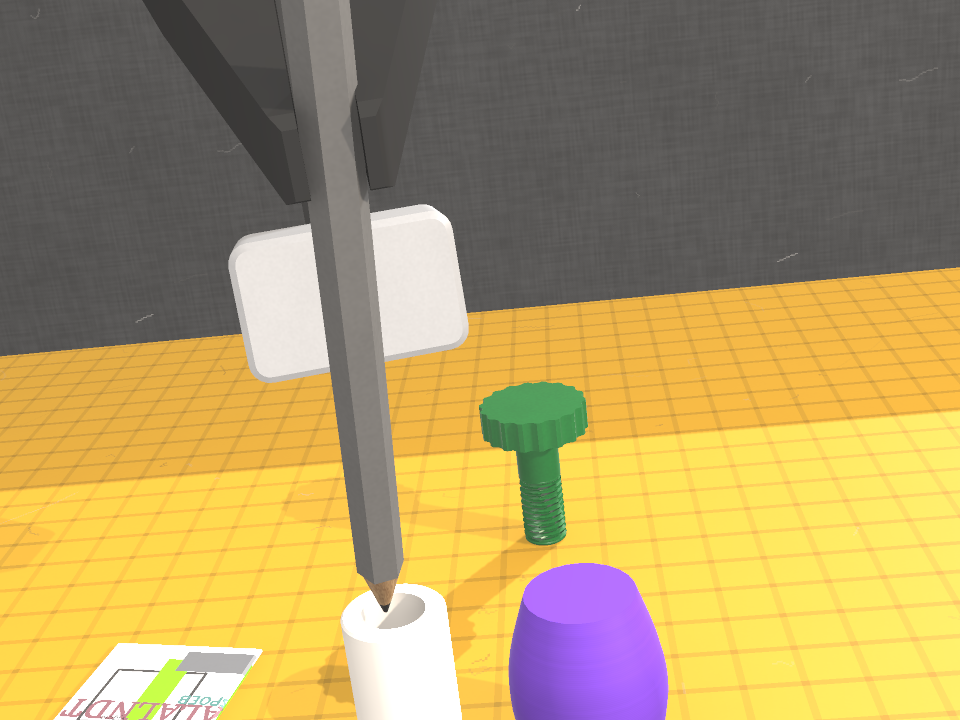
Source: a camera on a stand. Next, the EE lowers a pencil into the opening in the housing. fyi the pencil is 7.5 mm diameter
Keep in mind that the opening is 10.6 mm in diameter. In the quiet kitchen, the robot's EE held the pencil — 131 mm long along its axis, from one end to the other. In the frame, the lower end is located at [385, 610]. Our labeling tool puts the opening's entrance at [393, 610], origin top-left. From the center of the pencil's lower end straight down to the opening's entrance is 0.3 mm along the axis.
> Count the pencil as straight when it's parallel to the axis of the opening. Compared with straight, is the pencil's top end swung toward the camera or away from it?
The top end is swung toward the camera.

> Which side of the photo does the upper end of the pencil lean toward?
The right.

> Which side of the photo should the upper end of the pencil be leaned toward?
The left.
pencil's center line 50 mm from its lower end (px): [358, 370]
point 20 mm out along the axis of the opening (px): [375, 499]
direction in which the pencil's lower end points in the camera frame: [0.03, 0.78, 0.63]
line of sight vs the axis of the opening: 59 deg
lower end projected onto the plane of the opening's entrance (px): [385, 612]
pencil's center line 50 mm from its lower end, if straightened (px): [338, 317]
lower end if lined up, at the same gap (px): [392, 609]
